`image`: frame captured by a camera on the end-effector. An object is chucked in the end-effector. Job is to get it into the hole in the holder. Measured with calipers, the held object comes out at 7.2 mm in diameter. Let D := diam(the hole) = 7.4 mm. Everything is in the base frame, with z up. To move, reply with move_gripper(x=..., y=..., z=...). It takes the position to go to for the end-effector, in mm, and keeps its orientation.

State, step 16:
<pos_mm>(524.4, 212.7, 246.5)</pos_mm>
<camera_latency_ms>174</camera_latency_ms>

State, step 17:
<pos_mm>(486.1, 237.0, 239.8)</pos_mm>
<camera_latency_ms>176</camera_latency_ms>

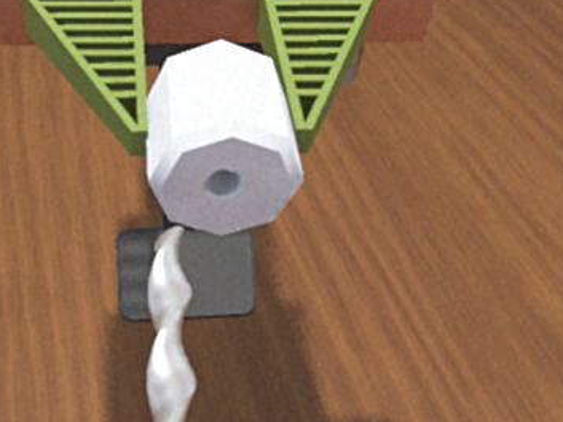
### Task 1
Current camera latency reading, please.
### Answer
176 ms
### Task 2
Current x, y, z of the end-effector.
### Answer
(486.1, 237.0, 239.8)
